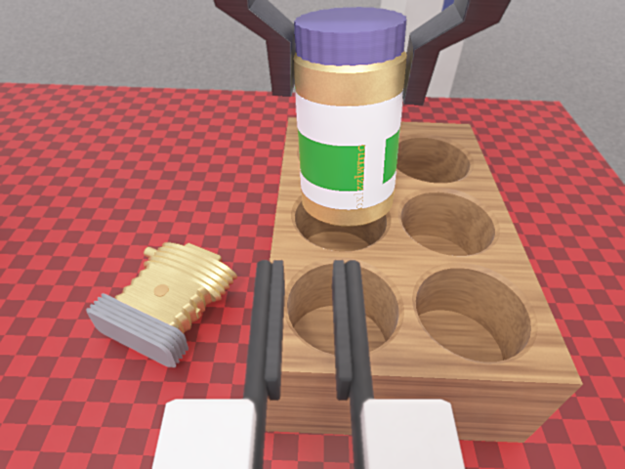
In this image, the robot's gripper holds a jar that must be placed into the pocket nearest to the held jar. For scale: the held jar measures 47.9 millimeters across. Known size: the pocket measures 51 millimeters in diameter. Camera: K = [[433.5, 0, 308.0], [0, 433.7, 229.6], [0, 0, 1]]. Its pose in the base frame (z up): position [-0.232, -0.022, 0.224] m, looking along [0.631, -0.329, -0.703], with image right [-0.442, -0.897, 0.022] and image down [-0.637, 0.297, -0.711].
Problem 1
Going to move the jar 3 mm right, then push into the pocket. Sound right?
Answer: Not yet. That move goes the wrong way. Swing the jar's top 5° right and 6° toward the camera, pivoting on its bottom. Move the jar 3 mm left. Then guide it straight in.

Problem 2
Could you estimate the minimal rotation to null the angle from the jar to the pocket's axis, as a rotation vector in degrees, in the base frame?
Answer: [0, -8, 0]

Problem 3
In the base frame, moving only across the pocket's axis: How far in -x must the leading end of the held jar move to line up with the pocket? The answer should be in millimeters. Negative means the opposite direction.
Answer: -2

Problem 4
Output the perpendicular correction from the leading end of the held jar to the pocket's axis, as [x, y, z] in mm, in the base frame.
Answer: [1.9, 1.8, 0.0]

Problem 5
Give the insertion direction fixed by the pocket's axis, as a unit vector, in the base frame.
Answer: [0.00, 0.00, -1.00]

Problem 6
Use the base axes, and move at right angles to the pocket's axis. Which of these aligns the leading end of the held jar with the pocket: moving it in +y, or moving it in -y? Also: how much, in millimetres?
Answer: +y, 2 mm

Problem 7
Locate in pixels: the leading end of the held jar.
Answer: (347,201)

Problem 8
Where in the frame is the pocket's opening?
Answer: (340,214)

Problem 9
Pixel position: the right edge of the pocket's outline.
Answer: (387,219)

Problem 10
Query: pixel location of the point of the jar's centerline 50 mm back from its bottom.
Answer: (348,111)

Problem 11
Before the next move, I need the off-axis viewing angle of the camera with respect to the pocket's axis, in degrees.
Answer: 48°

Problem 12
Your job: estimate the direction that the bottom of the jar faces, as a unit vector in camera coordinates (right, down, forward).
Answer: [0.04, 0.79, 0.61]

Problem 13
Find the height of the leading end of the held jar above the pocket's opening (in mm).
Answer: 11 mm

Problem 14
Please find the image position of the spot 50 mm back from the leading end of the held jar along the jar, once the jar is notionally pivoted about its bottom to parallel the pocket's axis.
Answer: (356,117)

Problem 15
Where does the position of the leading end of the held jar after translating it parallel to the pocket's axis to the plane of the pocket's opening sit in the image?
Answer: (345,216)
